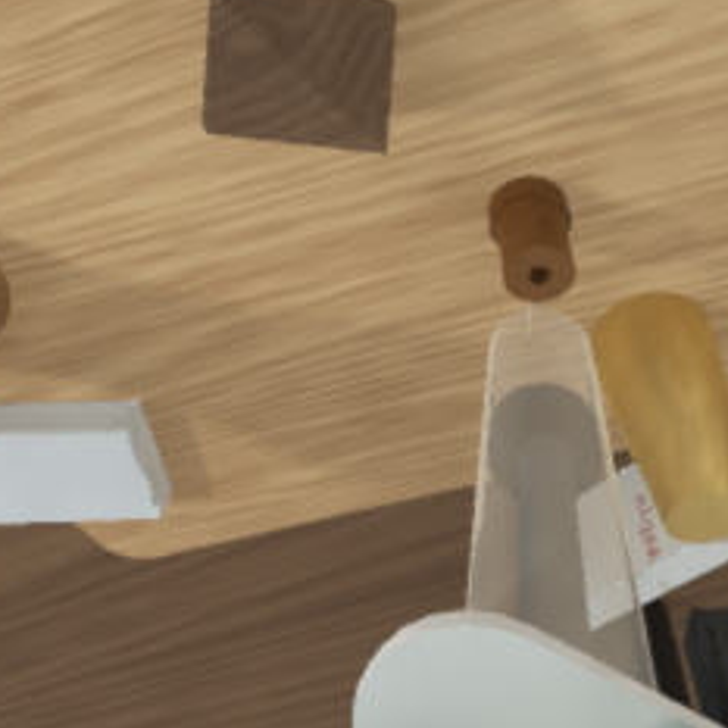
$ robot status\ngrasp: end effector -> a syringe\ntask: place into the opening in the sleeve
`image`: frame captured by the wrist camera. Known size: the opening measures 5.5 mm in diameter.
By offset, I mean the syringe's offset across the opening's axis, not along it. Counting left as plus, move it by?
-1.8 mm
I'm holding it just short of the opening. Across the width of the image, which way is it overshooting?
To the left.
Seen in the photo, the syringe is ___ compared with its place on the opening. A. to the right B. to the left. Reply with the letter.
B
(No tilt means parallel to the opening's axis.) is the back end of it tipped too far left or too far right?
left
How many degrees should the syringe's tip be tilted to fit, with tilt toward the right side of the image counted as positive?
-3°
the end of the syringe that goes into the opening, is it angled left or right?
right
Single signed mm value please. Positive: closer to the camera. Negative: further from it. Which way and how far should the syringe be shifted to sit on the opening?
2.7
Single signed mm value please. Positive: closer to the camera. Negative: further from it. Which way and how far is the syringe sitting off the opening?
-2.7
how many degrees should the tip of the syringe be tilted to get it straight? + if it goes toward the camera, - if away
+20°
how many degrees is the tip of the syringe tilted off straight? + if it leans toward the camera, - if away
-20°
